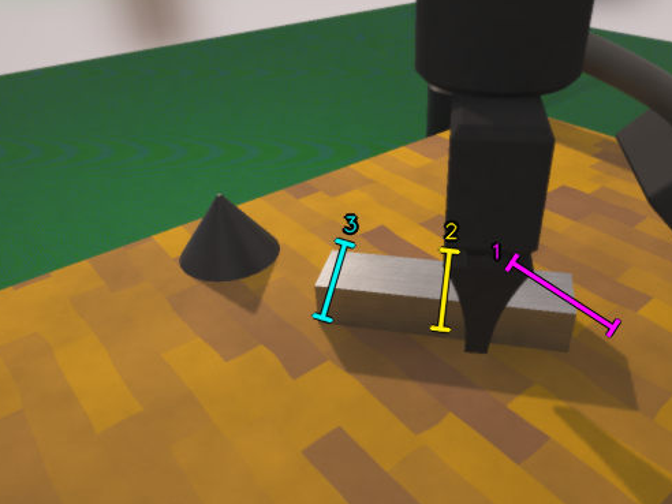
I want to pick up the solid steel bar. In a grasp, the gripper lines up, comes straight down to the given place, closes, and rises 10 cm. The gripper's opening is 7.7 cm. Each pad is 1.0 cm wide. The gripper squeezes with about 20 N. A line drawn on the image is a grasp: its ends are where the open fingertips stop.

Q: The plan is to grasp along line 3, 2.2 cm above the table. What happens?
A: It swings in the fingers, since they grip too far from its center of mass.
